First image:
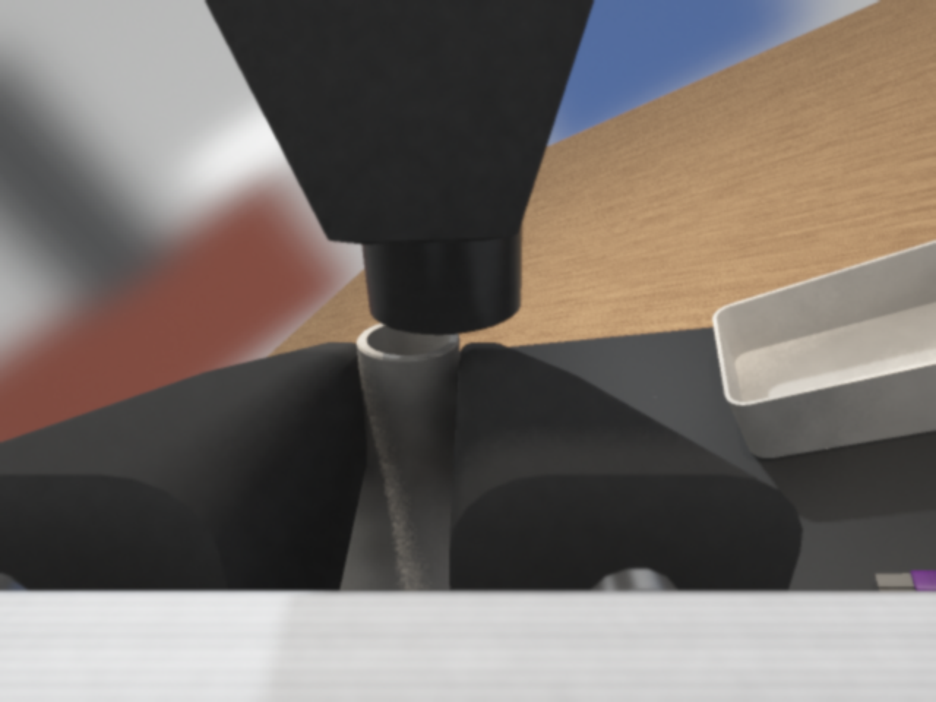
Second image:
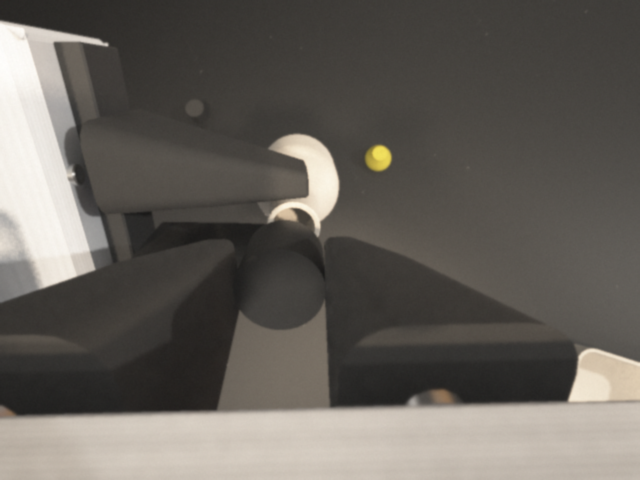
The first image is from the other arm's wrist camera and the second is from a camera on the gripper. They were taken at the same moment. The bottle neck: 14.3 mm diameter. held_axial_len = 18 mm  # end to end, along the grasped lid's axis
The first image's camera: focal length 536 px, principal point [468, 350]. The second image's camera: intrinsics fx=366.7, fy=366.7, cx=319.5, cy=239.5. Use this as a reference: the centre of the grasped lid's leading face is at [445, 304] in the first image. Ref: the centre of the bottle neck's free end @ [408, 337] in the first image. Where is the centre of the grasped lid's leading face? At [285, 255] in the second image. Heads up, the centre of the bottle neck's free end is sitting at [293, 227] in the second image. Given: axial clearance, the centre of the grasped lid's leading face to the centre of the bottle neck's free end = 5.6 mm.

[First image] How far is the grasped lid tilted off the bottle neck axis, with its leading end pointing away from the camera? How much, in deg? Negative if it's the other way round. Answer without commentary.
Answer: 1
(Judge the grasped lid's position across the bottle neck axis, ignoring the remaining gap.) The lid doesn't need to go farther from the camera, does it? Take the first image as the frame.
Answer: Yes, it does.
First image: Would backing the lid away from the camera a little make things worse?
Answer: No
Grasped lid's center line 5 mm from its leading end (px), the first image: [443, 268]
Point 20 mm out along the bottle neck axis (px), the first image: [401, 189]
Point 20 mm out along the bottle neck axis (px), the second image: [290, 262]
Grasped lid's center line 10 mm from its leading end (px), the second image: [282, 273]
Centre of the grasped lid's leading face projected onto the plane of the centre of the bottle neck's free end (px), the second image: [286, 246]
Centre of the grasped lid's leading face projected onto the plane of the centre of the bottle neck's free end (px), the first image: [446, 343]
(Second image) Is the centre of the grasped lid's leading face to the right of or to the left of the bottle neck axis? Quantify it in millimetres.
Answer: 1.4 mm left
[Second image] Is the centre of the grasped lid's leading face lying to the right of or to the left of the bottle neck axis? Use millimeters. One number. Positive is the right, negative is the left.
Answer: -1.4
